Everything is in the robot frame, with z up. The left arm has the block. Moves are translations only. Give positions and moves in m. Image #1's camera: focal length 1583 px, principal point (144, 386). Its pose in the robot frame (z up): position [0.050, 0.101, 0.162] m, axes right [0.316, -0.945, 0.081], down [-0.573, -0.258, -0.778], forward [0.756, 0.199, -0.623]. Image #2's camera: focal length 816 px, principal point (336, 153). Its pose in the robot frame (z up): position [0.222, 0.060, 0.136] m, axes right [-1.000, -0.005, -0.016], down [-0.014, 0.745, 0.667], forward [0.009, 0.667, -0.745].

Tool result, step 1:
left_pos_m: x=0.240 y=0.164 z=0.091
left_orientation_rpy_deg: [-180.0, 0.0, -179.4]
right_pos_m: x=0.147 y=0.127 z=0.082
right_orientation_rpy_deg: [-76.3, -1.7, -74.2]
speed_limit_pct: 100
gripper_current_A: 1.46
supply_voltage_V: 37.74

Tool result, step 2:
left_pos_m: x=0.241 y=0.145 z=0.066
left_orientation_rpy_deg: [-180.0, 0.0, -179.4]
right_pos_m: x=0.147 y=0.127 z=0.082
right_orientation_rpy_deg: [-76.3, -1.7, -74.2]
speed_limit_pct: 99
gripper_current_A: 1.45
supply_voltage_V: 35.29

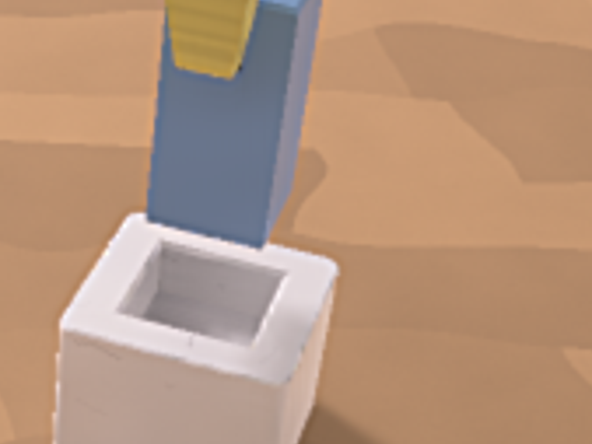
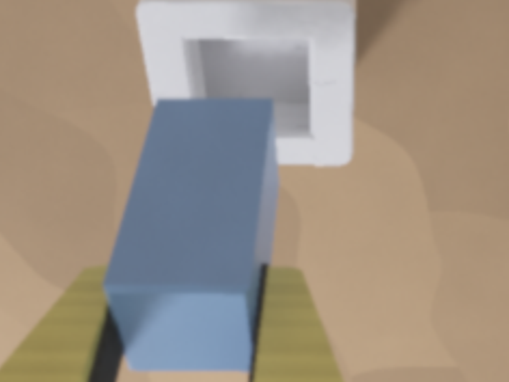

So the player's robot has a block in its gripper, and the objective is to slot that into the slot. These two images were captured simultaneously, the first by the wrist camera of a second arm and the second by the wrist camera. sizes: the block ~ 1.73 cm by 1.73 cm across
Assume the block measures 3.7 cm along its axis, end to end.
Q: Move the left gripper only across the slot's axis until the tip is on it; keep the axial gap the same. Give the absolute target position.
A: x=0.237 y=0.145 z=0.066
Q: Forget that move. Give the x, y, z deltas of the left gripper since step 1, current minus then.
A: x=0.001 y=-0.019 z=-0.025
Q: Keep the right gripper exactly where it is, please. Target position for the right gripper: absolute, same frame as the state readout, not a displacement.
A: x=0.147 y=0.127 z=0.082
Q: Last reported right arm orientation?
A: [-76.3, -1.7, -74.2]
